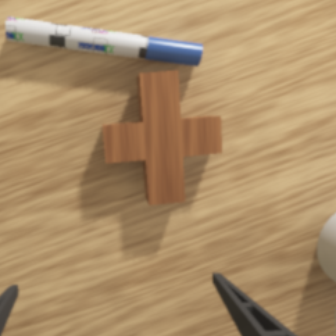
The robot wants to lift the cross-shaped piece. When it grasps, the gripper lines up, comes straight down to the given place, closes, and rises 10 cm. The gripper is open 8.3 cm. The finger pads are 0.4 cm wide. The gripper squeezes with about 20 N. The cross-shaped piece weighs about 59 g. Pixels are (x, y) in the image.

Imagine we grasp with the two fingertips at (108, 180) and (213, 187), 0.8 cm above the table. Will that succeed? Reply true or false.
true
